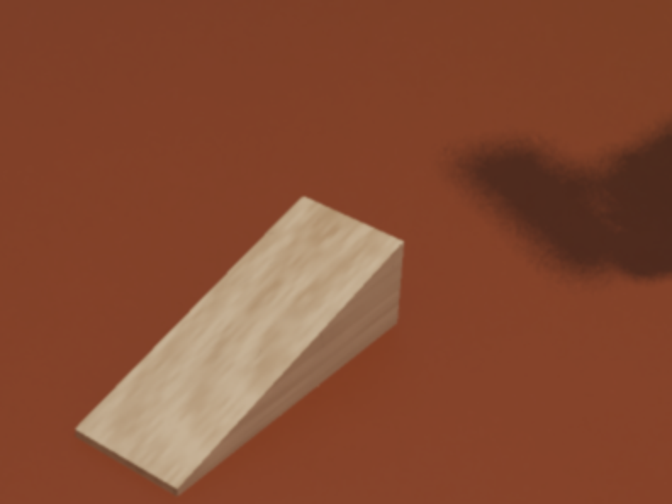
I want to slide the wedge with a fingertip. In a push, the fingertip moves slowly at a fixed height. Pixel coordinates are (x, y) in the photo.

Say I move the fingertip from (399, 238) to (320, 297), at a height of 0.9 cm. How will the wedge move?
It slides along with almost no turn.

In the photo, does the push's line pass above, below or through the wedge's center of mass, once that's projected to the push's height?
Through it

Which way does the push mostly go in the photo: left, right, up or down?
left
